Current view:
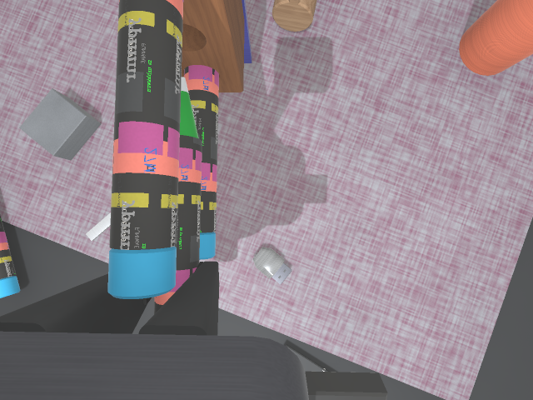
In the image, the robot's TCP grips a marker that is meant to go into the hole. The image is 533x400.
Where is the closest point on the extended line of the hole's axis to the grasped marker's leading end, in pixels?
x=183, y=67
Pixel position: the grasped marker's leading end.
x=183, y=77
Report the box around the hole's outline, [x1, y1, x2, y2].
[160, 23, 206, 51]
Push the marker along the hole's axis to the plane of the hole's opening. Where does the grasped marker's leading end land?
x=183, y=50
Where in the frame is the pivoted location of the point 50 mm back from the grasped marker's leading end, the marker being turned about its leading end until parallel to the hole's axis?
x=180, y=185
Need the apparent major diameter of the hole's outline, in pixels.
47 px
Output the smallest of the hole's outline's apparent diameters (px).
26 px
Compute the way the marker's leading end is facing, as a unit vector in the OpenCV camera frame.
[0.01, -1.00, 0.05]
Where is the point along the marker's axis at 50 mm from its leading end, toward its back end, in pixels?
x=180, y=185
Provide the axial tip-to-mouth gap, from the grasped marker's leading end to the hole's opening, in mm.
13.1 mm
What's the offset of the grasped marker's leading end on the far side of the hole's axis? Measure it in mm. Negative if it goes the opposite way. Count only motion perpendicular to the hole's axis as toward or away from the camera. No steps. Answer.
9.2
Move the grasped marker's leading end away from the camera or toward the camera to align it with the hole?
Toward
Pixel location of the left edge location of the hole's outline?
x=160, y=33
